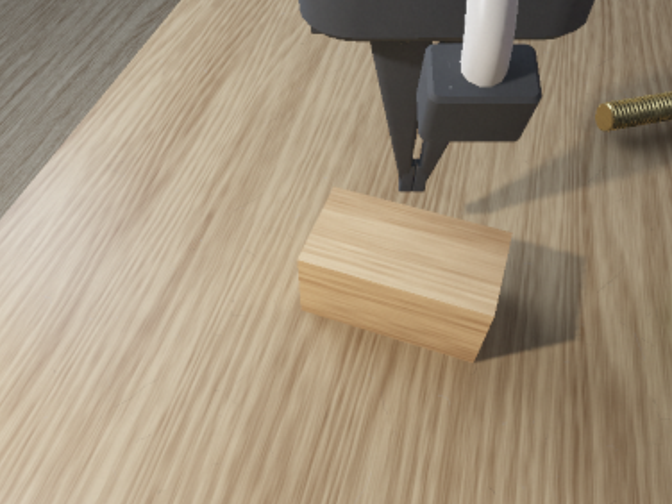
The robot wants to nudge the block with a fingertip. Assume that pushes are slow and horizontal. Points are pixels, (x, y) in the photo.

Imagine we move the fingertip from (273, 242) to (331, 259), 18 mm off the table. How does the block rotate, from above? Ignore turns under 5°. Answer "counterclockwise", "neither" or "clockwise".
neither

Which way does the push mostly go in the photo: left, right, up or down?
right
